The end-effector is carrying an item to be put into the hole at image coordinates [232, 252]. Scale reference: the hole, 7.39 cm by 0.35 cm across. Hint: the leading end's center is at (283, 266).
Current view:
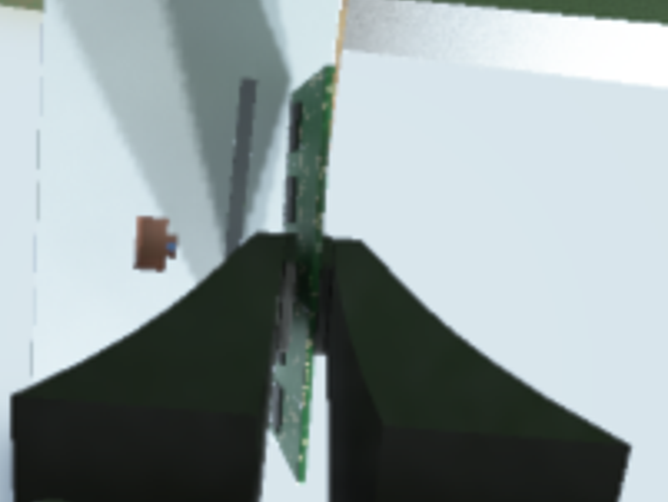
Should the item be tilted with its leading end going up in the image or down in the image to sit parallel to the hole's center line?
Up
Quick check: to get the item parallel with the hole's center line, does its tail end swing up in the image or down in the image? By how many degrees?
7° down
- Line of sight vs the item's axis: 8°
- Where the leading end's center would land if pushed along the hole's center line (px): (282, 261)
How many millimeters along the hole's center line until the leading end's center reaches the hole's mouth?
Hard to tell when looking along the axis: about 0 to 11 mm. A look from the side would settle it.
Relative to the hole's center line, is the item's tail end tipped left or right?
Right
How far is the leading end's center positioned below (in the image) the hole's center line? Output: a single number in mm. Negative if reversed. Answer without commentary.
2.0
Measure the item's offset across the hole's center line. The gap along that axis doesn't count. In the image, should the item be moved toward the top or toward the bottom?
Top
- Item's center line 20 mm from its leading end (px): (296, 272)
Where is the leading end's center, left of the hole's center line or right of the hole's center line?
Right
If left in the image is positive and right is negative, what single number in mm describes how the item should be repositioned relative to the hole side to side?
+11.0 mm
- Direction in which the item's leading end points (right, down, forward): [-0.13, -0.18, 0.97]
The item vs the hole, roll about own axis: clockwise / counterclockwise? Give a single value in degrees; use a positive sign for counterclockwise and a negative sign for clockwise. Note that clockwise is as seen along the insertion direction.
2
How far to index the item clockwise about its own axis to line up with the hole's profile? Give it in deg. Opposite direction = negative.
2
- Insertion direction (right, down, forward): [-0.03, -0.30, 0.95]
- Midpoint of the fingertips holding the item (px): (305, 275)
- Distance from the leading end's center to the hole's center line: 11.2 mm
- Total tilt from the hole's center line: 9°
